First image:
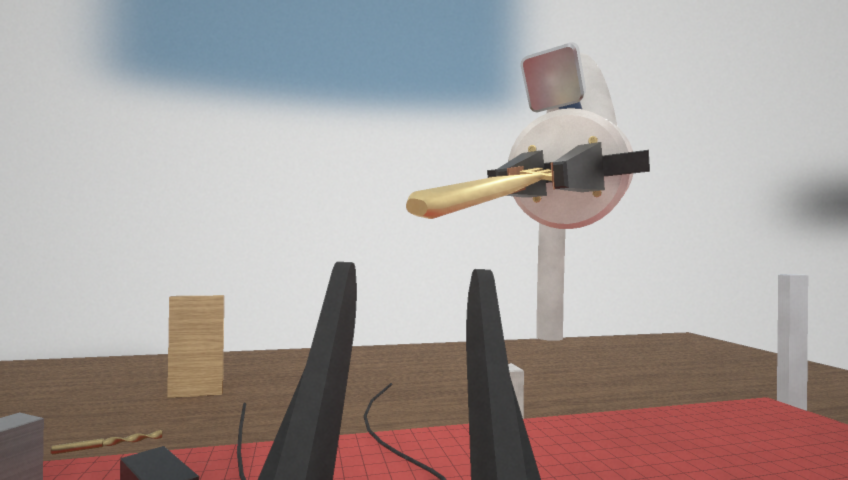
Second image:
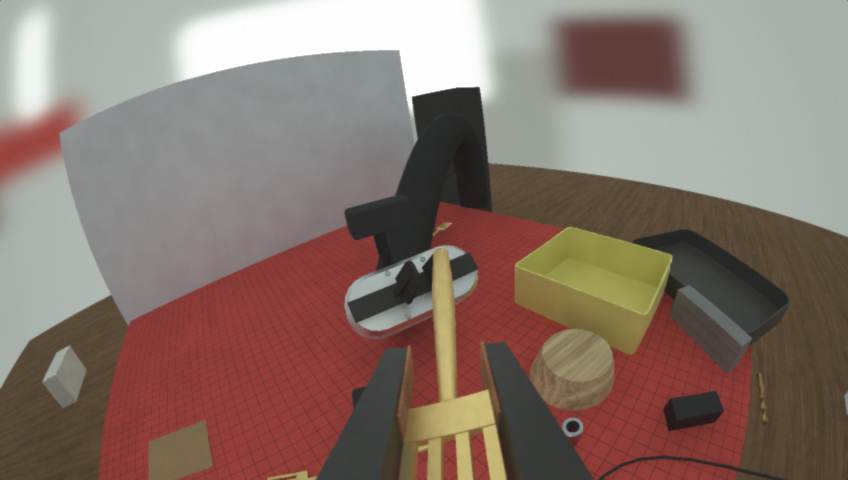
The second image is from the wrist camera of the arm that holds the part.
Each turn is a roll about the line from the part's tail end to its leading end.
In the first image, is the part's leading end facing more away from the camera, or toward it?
Toward
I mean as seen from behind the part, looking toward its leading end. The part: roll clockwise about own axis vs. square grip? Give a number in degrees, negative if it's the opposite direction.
-16
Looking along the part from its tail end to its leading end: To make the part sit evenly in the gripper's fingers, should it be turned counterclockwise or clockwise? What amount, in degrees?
Clockwise, 16°
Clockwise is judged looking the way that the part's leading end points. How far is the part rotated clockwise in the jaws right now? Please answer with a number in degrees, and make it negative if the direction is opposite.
-16
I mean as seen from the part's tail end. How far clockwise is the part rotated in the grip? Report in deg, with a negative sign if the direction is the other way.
-16
